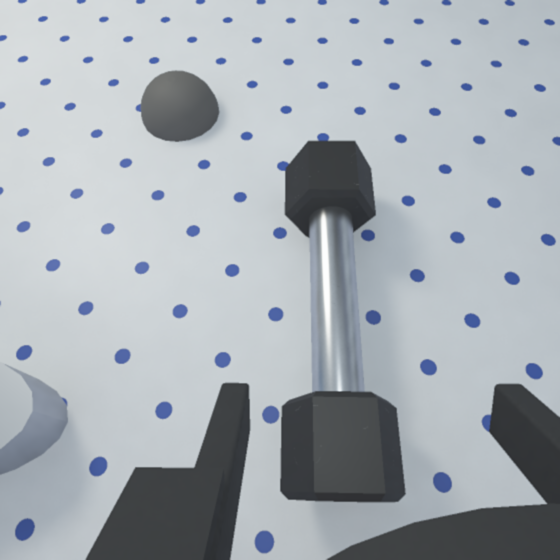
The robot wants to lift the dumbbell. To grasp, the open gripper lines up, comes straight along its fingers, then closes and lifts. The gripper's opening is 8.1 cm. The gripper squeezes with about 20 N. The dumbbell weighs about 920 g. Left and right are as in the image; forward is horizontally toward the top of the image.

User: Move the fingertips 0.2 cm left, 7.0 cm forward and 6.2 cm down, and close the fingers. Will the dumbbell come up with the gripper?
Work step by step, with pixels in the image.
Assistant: Open fingertips: [260, 296] and [409, 296]
Their height above the table: 0.9 cm
Way in: clear.
The fingers overlap it by 4.1 cm from their tips.
Width at the pads: 2.3 cm
Once gripped, the pads press on it head-on.
Weight: about 920 g
Center of mass: [334, 300]
The pads can hold that.
Answer: Yes.

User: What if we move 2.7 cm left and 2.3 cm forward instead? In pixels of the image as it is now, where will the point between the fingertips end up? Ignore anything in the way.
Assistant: [290, 342]

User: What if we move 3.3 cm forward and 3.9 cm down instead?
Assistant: [347, 348]

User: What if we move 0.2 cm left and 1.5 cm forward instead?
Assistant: [360, 364]

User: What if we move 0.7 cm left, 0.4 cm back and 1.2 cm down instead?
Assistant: [346, 425]

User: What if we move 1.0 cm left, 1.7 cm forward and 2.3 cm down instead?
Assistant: [331, 376]

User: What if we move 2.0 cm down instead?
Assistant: [360, 416]

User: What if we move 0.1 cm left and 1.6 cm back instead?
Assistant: [370, 458]

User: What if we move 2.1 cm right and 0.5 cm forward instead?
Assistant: [427, 391]
